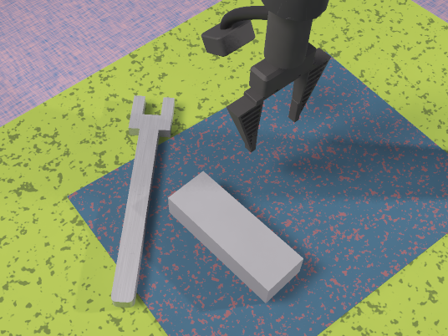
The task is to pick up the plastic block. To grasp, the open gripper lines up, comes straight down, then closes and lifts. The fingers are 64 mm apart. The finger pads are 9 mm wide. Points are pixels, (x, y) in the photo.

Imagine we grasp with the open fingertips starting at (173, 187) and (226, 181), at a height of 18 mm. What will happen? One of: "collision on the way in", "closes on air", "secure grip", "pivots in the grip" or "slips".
slips
